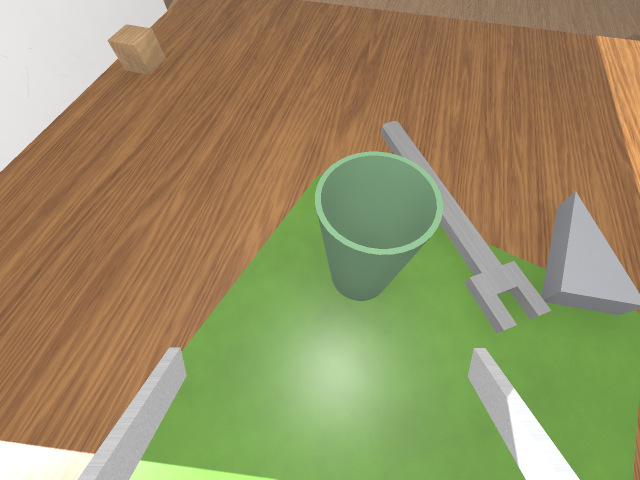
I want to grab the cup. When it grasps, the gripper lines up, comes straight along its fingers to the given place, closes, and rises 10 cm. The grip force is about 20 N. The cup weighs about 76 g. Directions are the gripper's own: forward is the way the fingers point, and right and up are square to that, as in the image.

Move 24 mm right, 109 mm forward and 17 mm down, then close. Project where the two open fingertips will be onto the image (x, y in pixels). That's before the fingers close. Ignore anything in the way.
[283, 270] and [431, 270]

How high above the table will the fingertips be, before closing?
53 mm

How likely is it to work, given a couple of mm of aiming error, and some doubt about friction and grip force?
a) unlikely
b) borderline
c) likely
b

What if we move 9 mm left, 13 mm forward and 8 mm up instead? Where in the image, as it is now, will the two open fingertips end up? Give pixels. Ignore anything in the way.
[172, 322] and [436, 322]

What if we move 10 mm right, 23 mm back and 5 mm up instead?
[183, 401] and [540, 403]
